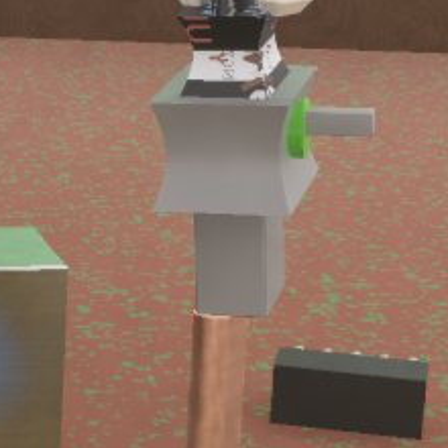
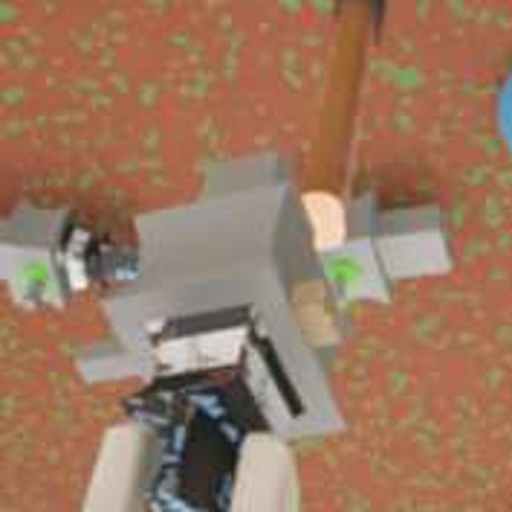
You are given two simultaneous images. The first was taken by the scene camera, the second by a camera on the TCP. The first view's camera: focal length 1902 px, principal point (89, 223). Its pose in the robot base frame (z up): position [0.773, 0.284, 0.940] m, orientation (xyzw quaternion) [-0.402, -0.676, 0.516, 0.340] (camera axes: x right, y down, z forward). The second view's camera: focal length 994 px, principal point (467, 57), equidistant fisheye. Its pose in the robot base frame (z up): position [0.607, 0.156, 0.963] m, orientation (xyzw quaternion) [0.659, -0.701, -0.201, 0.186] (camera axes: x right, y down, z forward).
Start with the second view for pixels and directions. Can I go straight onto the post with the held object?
Not yet. Tilt the held object's rear end 6 degrees away from the viewer, pivoting on its leading end. Turn it 16 degrees clockwise, as seen from its rear end. Shift the held object 8.1 mm to the right and 5.3 mm away from the viewer. Then push it straight on.
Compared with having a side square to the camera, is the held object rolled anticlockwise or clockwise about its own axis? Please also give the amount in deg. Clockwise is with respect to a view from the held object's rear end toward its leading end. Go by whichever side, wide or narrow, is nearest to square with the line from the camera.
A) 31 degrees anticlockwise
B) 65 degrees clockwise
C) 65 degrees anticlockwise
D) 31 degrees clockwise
A
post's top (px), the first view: (221, 309)
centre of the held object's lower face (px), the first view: (240, 299)
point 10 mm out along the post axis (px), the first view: (225, 245)
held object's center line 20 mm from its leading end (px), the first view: (237, 166)
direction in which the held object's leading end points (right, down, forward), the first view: [0.05, 0.95, 0.30]
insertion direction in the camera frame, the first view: [-0.05, 0.97, 0.24]
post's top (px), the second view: (320, 221)
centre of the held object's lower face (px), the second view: (263, 200)
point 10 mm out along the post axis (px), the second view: (311, 271)
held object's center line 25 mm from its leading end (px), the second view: (235, 326)
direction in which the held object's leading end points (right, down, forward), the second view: [-0.04, -0.43, 0.90]
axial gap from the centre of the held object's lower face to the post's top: 4.3 mm
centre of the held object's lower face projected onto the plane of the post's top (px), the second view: (269, 179)
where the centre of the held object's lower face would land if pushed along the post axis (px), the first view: (239, 328)
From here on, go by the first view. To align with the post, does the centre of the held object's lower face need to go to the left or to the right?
left
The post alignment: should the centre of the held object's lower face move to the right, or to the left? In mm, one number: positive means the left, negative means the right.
2.7
